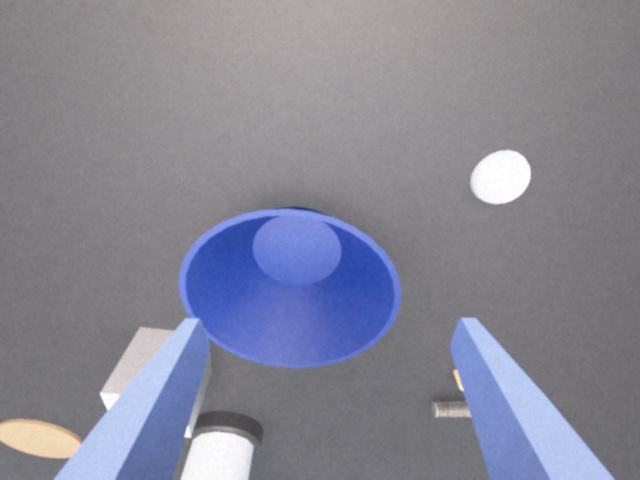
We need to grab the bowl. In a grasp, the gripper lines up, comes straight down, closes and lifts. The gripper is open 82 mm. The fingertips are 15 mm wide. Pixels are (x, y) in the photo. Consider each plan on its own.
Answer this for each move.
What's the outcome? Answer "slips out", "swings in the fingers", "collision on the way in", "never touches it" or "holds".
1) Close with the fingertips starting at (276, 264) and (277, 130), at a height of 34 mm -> swings in the fingers
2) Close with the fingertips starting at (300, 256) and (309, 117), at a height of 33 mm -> swings in the fingers
